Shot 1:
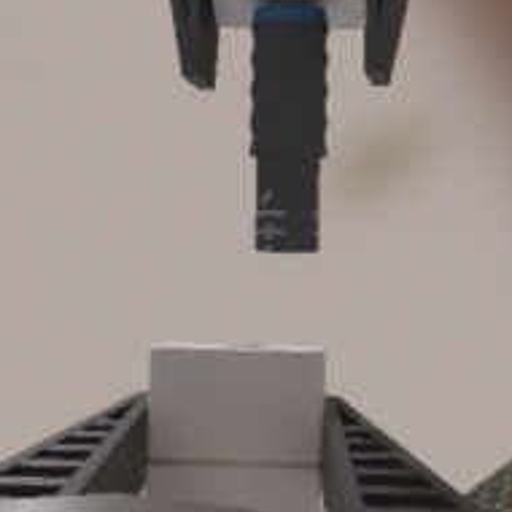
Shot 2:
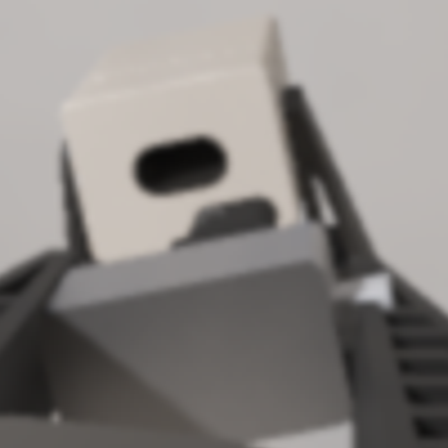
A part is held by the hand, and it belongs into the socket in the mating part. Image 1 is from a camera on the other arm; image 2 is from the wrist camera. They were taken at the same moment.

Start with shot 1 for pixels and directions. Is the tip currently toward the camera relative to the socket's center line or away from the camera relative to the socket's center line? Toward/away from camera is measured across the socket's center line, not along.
toward
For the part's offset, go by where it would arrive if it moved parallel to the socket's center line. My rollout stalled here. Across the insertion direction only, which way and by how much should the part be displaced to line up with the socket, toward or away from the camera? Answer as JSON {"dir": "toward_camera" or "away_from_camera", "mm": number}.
{"dir": "away_from_camera", "mm": 4}
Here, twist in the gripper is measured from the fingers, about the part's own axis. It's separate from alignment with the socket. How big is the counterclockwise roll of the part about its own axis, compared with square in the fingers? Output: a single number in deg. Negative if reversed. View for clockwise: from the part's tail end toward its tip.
14
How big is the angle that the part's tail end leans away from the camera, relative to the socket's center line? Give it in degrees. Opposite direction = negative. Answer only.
2
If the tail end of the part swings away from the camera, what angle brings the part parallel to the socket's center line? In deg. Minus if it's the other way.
-2
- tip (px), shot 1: (286, 251)
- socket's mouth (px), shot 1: (240, 346)
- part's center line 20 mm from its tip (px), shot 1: (288, 123)
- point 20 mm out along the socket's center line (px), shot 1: (245, 219)
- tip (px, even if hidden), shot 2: (236, 219)
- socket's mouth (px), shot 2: (180, 166)
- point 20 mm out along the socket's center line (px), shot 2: (165, 209)
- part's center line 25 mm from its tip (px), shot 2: (218, 281)
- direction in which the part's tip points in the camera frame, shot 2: [0.02, -0.16, 0.99]
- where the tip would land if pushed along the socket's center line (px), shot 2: (241, 187)
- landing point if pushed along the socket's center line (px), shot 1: (284, 348)
